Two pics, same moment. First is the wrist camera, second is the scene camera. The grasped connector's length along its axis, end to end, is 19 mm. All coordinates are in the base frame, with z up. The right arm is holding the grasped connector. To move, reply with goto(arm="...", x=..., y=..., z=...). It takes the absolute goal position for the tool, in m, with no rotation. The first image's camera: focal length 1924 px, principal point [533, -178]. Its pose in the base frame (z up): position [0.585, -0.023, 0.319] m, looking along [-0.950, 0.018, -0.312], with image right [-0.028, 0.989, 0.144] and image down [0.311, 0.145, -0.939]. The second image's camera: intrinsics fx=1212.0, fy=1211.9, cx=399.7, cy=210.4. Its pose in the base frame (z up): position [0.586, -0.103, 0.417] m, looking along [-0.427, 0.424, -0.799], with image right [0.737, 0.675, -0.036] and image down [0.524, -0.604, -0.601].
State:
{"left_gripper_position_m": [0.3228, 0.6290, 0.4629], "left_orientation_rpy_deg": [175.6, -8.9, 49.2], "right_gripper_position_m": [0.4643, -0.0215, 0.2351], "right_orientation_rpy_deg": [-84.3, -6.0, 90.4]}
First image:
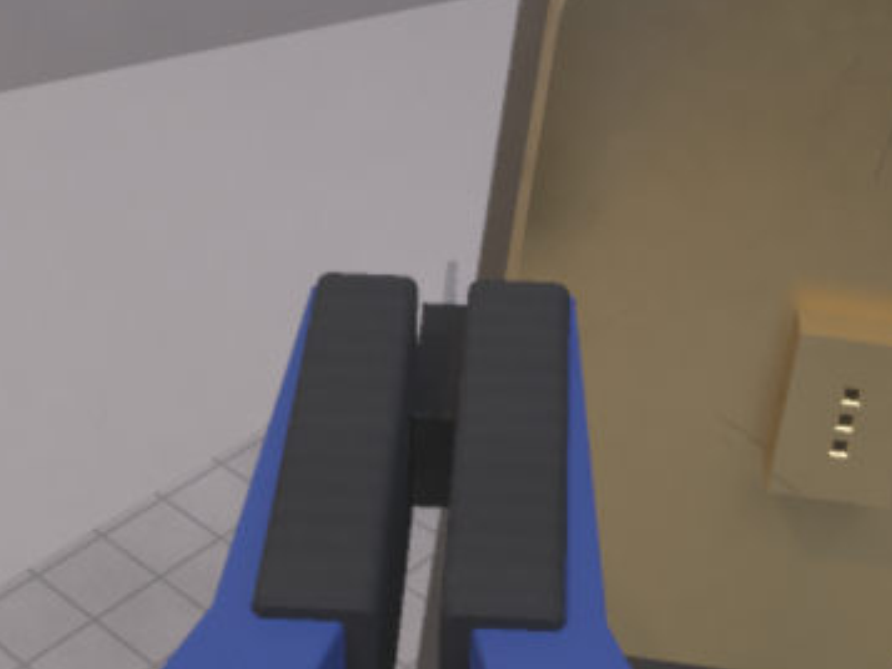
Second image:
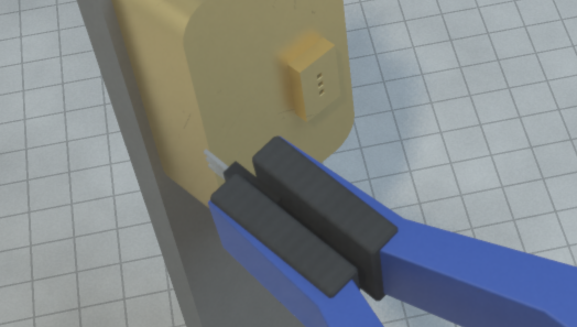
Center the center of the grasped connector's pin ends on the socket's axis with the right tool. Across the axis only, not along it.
goto(arm="right", x=0.4643, y=0.0124, z=0.2257)
